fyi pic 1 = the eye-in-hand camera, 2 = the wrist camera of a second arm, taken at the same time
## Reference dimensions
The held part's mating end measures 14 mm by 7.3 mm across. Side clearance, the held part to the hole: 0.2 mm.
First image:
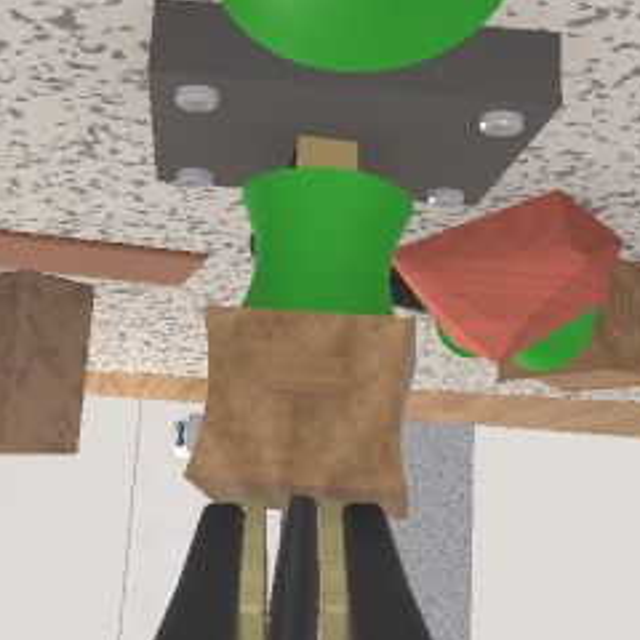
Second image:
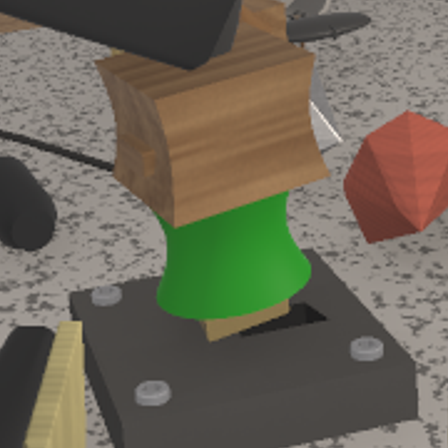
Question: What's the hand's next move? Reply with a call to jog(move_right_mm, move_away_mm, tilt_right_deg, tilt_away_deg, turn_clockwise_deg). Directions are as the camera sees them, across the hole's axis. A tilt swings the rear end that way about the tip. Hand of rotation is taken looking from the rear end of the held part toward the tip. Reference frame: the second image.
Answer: jog(6.0, 0.6, 4, 3, 10)
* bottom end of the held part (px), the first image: (331,157)
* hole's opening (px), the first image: (319,165)
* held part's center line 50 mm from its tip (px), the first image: (298,561)
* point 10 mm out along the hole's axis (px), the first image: (315,237)
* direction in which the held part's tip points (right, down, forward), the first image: [0.09, -0.93, 0.36]
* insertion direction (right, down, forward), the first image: [0.06, -0.96, 0.28]
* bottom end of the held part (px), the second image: (239,318)
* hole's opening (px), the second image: (278,318)
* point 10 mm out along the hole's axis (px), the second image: (274,258)
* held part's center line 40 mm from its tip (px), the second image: (204,77)
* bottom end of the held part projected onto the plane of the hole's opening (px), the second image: (239,323)
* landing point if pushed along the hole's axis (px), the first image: (331,152)

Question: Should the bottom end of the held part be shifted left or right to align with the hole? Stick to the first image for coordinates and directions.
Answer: left

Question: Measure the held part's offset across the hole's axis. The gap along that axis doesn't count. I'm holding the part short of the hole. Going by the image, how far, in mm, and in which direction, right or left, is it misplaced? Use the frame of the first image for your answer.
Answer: 1 mm, right
